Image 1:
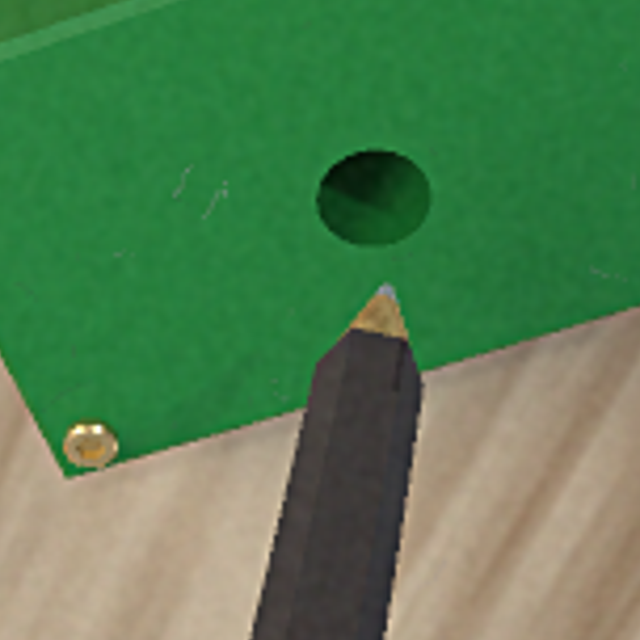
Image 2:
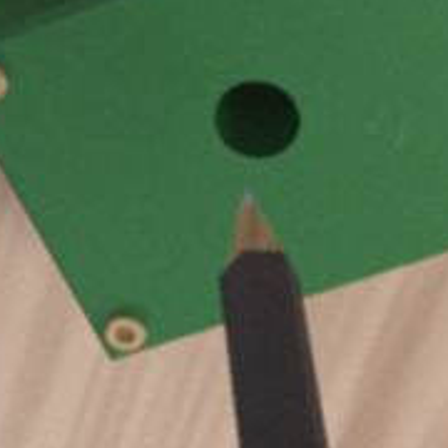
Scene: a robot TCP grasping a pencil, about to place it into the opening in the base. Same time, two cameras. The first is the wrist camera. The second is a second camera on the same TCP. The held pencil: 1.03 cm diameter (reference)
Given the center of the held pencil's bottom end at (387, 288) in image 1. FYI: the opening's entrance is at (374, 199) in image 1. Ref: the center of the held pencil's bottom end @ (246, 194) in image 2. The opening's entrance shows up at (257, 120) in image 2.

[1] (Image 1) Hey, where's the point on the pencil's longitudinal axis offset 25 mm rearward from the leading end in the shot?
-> (362, 412)
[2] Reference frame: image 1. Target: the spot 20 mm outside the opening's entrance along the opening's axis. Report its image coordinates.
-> (385, 307)
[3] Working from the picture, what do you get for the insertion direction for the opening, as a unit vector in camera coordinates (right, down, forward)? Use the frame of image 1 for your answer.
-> [-0.01, -0.55, 0.83]
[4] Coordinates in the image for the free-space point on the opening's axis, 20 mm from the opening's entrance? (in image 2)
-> (247, 188)
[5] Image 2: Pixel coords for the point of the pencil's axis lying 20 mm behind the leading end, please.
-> (260, 290)
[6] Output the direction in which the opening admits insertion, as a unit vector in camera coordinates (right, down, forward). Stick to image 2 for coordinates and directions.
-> [-0.01, -0.55, 0.83]
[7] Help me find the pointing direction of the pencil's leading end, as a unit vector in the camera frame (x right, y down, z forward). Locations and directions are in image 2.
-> [-0.16, -0.65, 0.74]
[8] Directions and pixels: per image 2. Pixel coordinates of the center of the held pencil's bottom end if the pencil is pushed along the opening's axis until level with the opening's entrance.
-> (256, 129)
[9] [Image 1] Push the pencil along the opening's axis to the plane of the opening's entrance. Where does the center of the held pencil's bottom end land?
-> (376, 187)
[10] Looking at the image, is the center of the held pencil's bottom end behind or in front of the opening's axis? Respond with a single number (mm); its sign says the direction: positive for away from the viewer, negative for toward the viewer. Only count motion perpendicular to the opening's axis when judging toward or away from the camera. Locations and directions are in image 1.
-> -1.5
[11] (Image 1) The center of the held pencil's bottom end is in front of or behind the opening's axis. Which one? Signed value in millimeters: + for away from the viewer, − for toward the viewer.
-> -1.5
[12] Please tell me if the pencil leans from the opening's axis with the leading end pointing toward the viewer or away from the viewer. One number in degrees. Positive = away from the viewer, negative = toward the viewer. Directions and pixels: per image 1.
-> 9
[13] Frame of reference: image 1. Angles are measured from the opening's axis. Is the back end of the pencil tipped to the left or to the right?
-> left
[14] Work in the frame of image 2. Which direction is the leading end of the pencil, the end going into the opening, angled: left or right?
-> left
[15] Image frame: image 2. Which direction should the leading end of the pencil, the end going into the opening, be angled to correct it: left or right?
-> right
